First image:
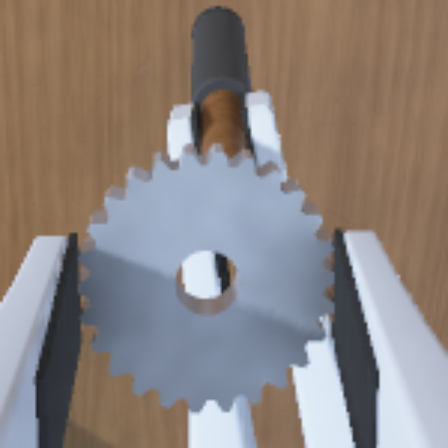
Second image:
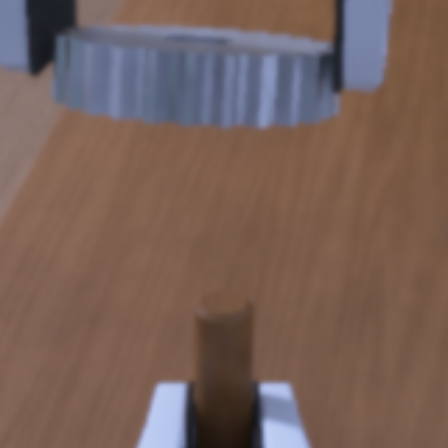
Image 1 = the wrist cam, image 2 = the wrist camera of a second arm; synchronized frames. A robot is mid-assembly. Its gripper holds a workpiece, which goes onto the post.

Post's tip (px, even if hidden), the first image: (226, 183)
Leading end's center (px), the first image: (205, 267)
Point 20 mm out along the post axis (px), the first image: (229, 239)
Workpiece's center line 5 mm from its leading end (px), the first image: (206, 277)
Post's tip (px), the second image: (224, 301)
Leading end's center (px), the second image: (195, 102)
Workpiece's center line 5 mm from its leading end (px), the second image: (197, 60)
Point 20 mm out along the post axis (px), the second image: (224, 155)
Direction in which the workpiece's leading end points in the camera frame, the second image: [-0.06, 0.98, 0.18]
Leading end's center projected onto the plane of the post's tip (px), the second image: (197, 302)
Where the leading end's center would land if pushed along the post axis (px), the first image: (205, 187)
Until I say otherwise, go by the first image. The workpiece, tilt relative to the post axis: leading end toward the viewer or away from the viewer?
Away
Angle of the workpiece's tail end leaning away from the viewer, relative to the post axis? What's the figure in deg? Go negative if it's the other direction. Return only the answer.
-11.6
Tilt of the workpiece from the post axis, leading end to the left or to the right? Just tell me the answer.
Left
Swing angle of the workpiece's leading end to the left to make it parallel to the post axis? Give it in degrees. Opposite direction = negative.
-1.7
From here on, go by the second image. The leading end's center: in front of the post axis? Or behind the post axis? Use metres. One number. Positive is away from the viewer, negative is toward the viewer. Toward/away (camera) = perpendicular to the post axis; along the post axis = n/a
0.000
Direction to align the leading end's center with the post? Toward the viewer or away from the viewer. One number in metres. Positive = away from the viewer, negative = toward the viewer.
0.000
